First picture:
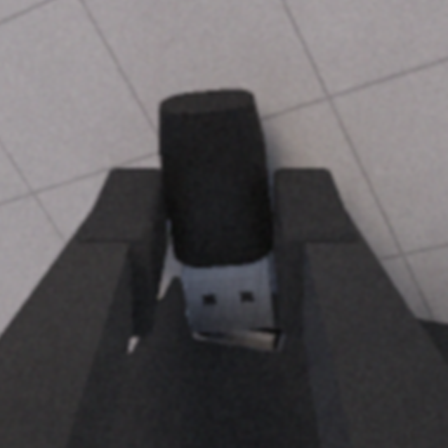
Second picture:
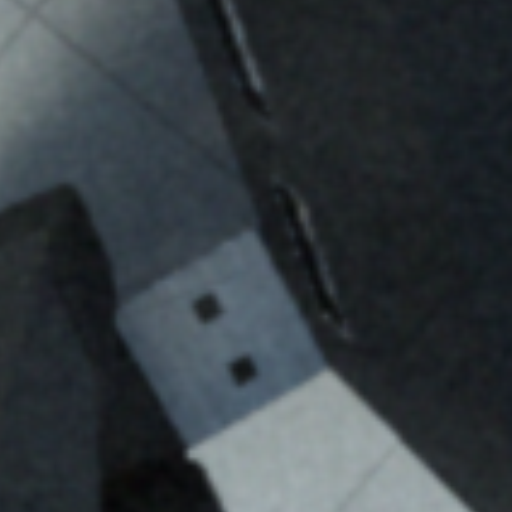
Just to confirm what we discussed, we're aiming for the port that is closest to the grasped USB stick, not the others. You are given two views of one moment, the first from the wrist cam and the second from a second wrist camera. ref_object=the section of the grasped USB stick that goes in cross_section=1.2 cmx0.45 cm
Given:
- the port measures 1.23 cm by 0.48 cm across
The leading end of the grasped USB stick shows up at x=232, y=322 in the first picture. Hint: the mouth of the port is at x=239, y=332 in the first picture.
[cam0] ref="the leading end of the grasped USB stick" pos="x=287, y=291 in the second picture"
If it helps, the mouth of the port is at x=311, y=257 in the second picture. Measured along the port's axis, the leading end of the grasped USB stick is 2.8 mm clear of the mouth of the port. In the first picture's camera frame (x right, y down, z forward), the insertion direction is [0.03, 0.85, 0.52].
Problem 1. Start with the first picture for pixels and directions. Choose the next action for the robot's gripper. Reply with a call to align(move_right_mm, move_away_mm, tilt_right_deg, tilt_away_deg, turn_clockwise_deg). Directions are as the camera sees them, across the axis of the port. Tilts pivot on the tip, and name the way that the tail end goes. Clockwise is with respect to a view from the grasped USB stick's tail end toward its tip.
align(1.1, 0.9, 4, -7, 17)
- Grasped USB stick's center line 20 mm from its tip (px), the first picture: x=218, y=199
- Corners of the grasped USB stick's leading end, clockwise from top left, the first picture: x=191, y=316, x=272, y=310, x=274, y=328, x=190, y=334
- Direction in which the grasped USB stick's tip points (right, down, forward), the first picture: [0.10, 0.91, 0.41]
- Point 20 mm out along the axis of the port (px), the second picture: x=68, y=391
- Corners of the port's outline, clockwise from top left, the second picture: x=272, y=176, x=301, y=201, x=348, y=336, x=319, y=308
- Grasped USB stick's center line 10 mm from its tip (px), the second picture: x=167, y=361
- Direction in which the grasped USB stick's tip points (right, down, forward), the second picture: [0.86, -0.50, -0.03]
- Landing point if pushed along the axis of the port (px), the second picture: x=321, y=272
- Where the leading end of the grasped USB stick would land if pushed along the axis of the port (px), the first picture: x=232, y=337
